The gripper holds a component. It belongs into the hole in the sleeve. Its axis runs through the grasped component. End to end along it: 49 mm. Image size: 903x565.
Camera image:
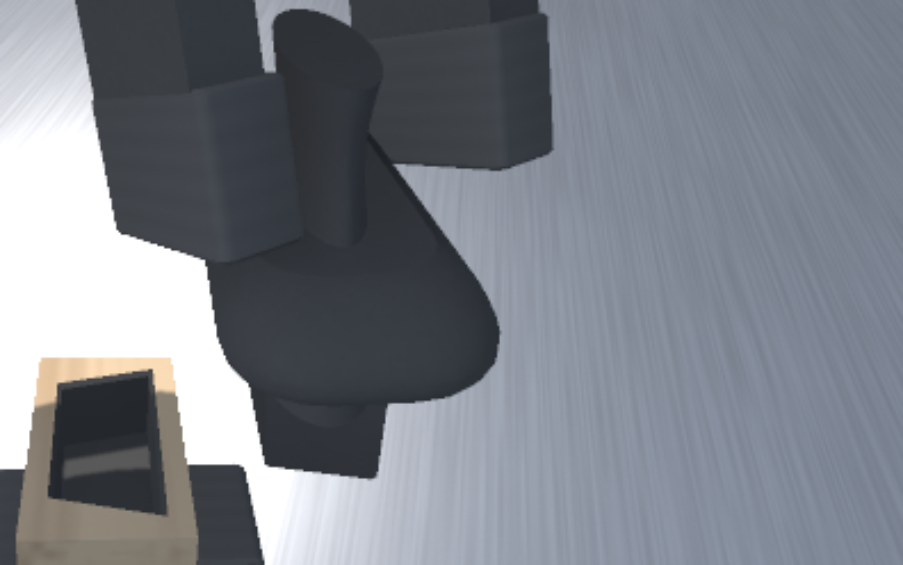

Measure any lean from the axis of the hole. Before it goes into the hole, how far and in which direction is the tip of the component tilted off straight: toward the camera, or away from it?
5° away from the camera

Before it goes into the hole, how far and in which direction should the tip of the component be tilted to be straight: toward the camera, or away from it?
5° toward the camera

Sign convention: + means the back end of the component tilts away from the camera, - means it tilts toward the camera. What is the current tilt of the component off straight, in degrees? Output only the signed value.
-5

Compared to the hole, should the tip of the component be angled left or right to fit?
Left.

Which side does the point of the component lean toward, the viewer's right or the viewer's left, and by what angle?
The viewer's right, 4°

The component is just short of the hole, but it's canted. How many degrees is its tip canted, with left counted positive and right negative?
-4°

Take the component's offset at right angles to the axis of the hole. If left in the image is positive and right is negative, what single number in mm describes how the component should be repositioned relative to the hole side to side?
+25.8 mm

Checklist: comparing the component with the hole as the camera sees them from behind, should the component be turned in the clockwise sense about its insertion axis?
No

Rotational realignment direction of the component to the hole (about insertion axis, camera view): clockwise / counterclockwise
counterclockwise

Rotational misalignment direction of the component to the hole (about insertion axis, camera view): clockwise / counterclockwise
clockwise
